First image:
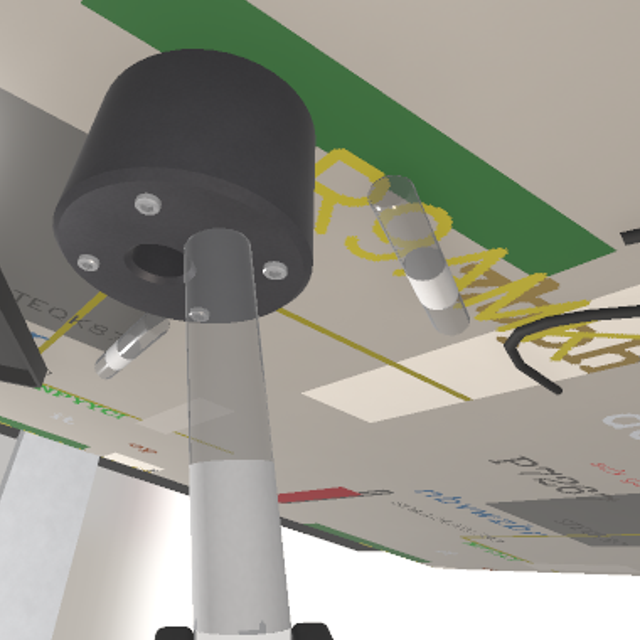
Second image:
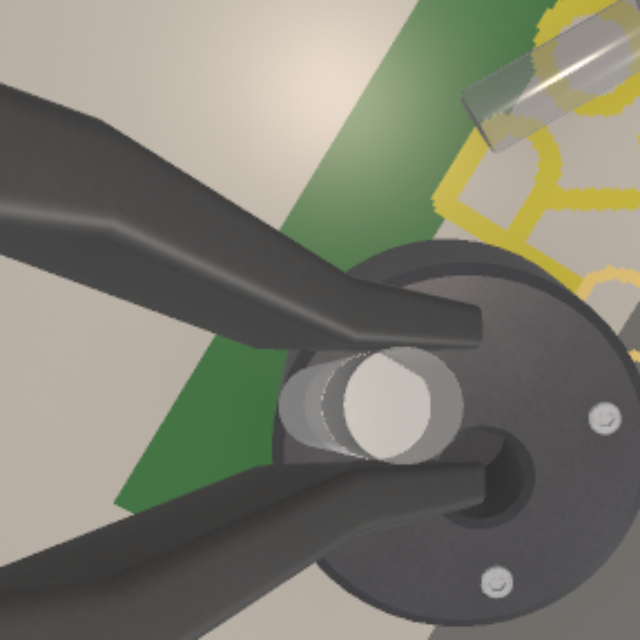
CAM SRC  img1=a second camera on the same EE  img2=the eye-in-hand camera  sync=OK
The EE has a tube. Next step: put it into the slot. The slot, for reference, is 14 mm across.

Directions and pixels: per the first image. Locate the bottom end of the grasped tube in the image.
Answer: (216, 242)

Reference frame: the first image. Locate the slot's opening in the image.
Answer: (159, 265)

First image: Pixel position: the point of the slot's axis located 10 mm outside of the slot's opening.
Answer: (149, 305)

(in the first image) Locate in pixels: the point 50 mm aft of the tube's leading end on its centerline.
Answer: (240, 600)

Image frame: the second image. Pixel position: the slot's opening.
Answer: (481, 478)

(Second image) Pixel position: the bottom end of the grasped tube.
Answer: (320, 406)

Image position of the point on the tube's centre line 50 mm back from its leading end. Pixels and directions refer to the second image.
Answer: (373, 405)

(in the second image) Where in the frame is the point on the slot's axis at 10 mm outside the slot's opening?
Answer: (487, 494)

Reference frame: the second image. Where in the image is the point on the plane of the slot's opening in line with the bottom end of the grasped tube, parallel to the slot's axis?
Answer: (321, 395)

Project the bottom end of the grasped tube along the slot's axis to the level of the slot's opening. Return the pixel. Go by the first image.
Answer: (222, 208)

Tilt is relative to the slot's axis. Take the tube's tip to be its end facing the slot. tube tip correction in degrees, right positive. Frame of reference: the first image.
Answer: 12.3

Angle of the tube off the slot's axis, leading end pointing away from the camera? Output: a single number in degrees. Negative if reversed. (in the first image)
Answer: -5.9

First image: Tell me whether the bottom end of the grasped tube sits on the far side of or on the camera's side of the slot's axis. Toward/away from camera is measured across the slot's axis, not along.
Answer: Camera's side

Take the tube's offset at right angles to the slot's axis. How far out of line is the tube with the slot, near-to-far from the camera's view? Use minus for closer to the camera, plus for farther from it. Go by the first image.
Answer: -25.1 mm

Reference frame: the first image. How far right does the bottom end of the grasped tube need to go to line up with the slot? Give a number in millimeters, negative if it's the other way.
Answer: -10.2

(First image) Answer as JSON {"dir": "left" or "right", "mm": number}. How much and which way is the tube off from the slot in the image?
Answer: {"dir": "right", "mm": 10.2}
